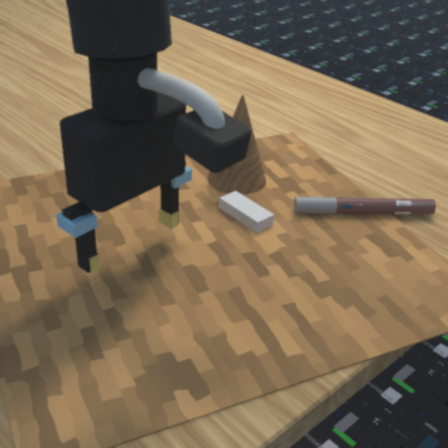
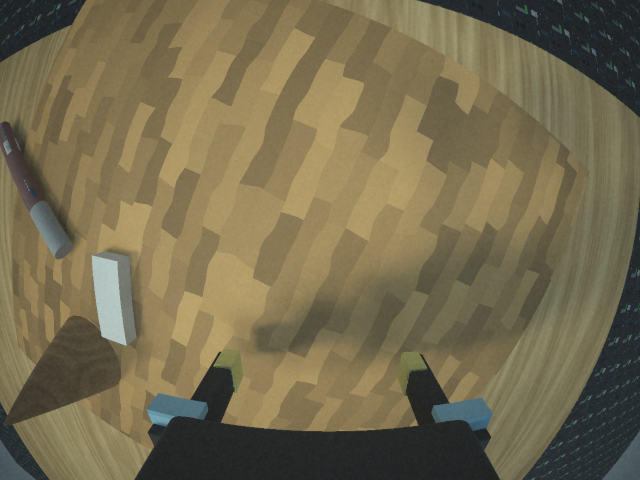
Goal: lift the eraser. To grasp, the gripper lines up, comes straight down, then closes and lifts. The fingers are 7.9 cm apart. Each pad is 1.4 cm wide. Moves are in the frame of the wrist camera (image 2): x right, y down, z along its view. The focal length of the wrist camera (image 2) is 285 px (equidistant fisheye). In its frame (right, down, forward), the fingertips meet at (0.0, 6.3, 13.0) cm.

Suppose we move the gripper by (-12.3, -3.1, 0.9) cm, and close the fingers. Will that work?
Yes.
